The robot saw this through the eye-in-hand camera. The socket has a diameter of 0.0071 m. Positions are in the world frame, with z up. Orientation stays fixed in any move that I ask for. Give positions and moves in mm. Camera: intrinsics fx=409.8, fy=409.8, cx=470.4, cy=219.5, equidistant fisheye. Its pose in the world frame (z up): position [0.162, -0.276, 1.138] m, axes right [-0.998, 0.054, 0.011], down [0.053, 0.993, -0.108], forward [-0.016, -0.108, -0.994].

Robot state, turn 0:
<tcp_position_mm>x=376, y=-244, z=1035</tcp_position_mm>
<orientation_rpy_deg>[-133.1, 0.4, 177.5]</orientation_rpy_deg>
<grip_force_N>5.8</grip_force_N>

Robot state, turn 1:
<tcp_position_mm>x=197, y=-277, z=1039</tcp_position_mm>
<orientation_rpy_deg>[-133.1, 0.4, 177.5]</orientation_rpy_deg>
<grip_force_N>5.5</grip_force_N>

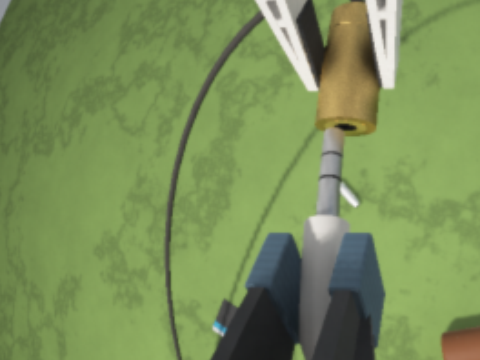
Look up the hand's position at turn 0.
x=376, y=-244, z=1035

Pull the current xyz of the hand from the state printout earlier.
x=197, y=-277, z=1039
